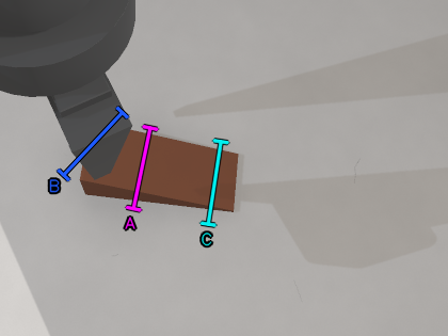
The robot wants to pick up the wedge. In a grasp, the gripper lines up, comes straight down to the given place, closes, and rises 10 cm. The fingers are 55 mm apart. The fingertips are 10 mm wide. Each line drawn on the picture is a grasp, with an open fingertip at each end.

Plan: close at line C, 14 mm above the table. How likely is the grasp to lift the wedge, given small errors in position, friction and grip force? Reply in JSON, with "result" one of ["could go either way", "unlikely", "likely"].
{"result": "unlikely"}
